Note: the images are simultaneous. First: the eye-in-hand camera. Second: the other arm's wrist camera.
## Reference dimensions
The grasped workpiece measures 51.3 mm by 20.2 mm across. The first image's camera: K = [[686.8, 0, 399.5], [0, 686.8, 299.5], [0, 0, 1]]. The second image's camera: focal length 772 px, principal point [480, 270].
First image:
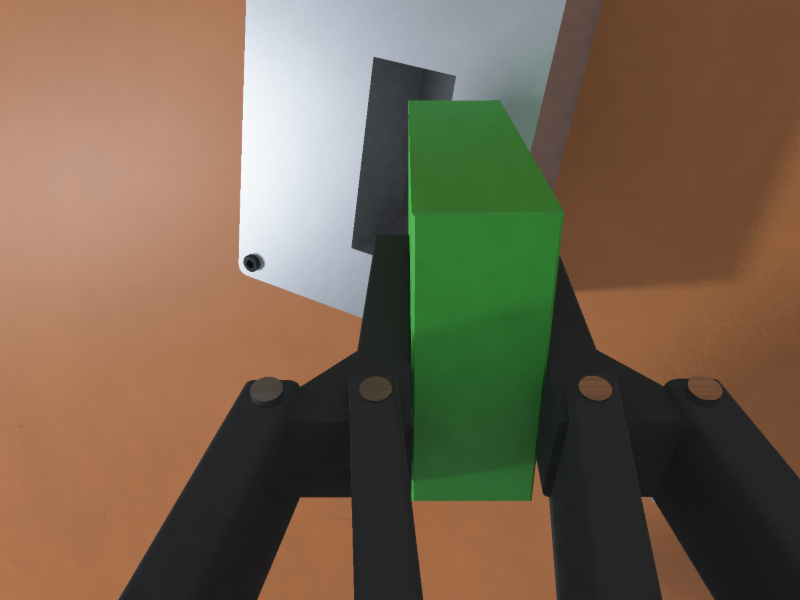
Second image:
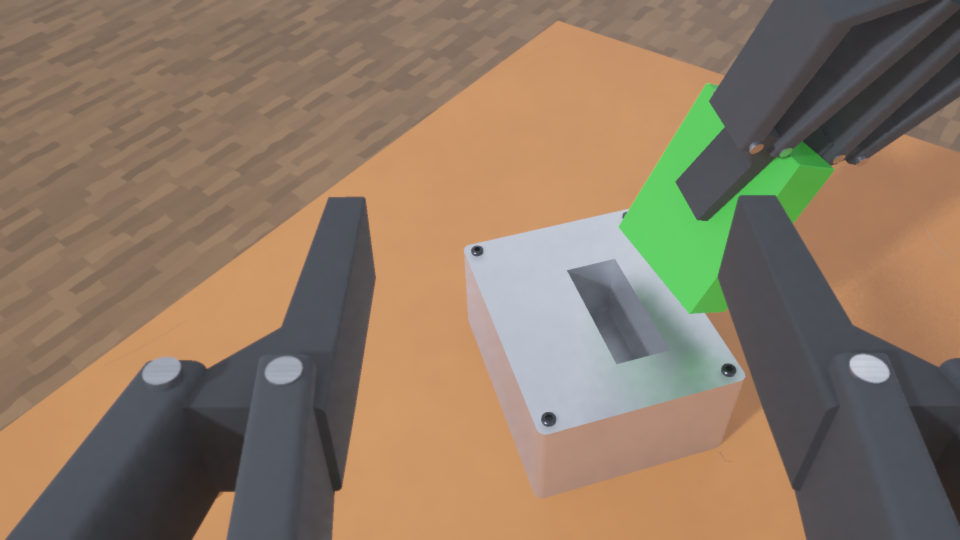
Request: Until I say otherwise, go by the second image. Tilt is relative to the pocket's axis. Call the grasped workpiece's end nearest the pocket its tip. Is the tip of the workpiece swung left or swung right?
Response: It's swung left.
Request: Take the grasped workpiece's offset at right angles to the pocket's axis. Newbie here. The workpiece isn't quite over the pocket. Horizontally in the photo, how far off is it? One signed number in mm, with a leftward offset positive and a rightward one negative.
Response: -18.3 mm
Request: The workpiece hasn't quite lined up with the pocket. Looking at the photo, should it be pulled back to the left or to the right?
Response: It should be pulled back to the left.
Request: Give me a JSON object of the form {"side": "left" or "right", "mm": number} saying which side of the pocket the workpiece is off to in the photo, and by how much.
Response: {"side": "right", "mm": 18.3}
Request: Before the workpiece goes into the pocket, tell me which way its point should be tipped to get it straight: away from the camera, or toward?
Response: Away
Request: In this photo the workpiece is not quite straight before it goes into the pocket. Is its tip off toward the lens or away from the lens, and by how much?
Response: Toward the lens, 15°
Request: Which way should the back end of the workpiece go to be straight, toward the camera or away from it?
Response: Toward the camera, by 15°.
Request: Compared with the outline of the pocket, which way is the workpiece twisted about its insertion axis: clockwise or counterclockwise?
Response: It's twisted counterclockwise.
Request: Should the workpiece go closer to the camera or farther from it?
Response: Closer
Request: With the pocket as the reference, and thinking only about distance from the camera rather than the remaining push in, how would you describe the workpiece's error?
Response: Further from the camera than the target
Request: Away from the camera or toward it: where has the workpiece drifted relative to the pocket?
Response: Away from it
